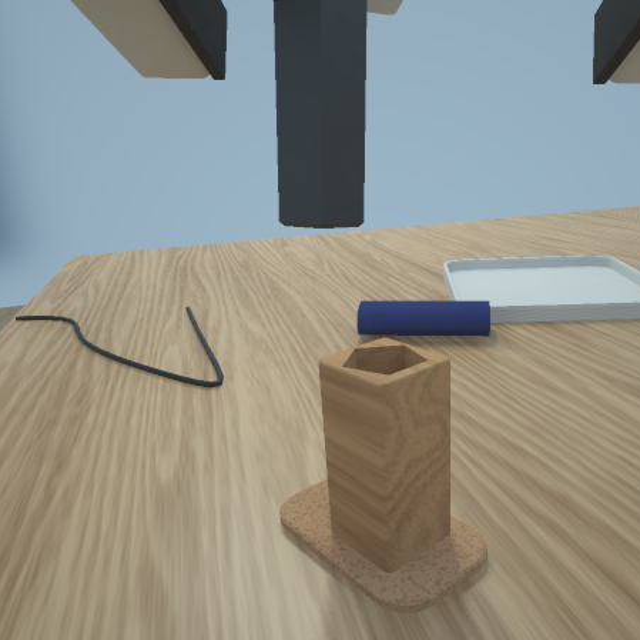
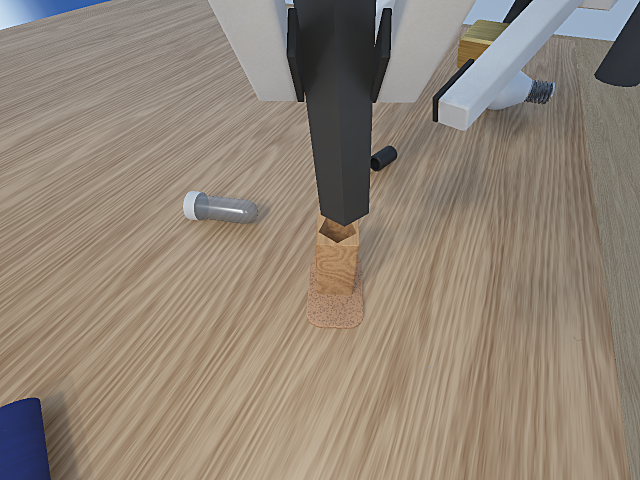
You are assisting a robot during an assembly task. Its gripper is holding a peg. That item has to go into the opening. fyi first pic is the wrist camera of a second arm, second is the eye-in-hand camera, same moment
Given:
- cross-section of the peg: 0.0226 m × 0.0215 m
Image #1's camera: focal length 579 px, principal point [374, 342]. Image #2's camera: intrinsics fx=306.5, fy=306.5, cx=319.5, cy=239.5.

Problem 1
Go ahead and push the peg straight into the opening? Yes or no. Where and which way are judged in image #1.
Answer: No. Tilt the peg's top 4° left and 3° to the near side, pivoting on its tip. Move the peg 15 mm right and 14 mm to the near side. Then slide it straight in.
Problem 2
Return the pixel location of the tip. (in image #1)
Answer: [321, 225]
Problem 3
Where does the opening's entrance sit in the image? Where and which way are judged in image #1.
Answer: [383, 358]
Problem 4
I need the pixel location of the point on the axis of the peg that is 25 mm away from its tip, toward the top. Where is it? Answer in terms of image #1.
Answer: [321, 128]
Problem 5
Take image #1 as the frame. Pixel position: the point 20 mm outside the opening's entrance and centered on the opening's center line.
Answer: [380, 286]
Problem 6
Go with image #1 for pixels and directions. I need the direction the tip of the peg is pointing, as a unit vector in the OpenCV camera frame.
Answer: [-0.02, 0.96, 0.27]
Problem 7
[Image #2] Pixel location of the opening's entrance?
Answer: [337, 228]
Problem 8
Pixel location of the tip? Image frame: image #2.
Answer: [344, 210]
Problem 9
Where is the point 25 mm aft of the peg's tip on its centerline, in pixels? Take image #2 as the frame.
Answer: [342, 167]
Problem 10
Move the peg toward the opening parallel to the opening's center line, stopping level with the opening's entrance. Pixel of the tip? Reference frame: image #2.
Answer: [341, 254]
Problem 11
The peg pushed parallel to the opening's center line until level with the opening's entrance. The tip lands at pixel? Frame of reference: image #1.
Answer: [330, 344]
